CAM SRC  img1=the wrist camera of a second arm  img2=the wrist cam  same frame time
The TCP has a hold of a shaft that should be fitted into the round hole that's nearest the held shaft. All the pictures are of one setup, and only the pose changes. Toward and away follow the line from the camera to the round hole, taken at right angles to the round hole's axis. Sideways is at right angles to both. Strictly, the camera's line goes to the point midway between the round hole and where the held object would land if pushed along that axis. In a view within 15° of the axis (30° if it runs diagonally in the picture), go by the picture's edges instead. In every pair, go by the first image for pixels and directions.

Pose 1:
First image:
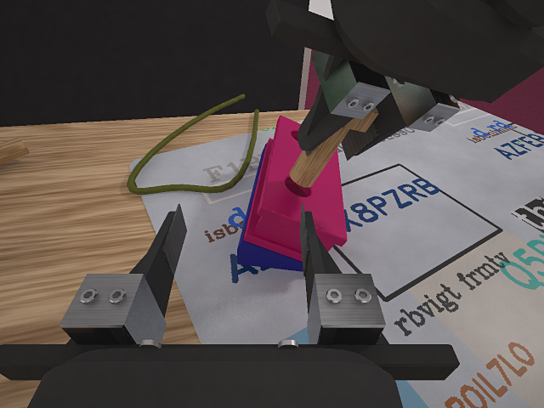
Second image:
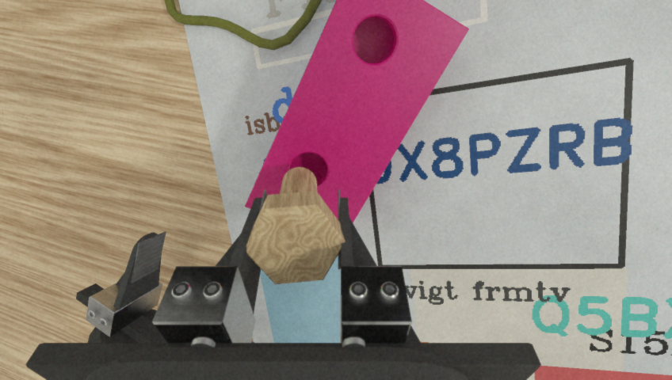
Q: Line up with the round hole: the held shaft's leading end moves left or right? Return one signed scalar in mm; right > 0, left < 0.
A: 1

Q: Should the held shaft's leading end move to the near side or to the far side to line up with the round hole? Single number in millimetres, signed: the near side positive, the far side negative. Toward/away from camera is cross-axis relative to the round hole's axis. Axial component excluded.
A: -5
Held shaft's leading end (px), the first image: (300, 179)

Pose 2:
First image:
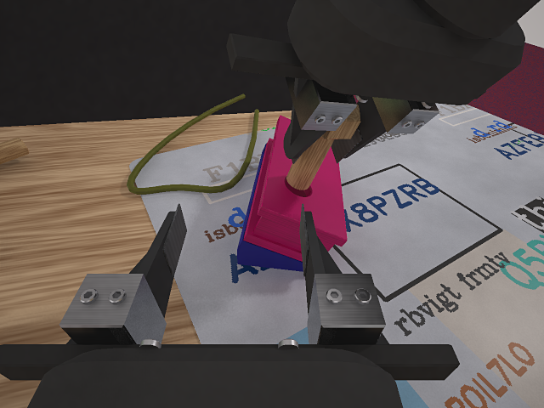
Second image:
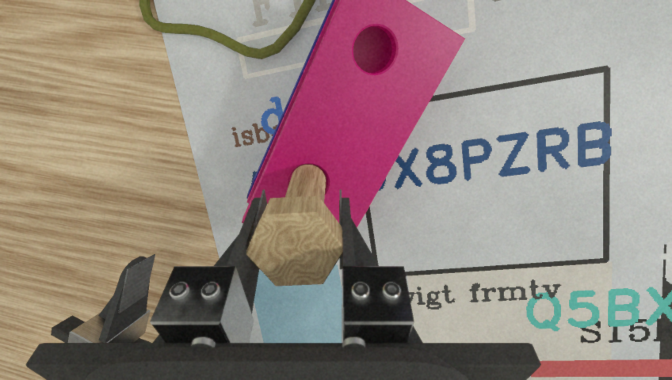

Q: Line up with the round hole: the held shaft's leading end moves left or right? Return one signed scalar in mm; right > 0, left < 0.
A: 2

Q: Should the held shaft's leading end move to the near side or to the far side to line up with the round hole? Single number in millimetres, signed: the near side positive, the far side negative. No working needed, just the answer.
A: 2
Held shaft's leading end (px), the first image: (297, 181)

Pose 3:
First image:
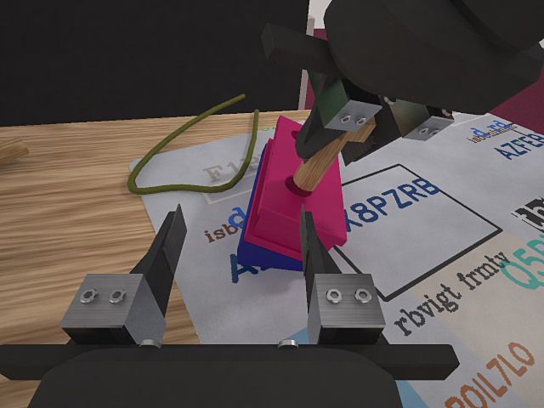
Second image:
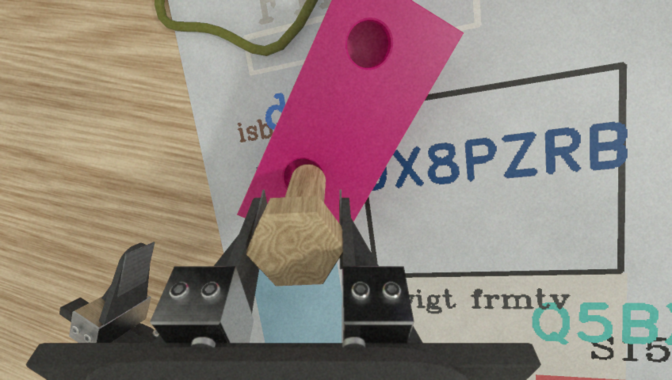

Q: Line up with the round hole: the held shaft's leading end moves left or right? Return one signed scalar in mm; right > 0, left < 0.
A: -2

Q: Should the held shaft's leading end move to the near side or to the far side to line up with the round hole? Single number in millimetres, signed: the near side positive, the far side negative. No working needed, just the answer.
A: 2
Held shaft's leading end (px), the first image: (304, 182)
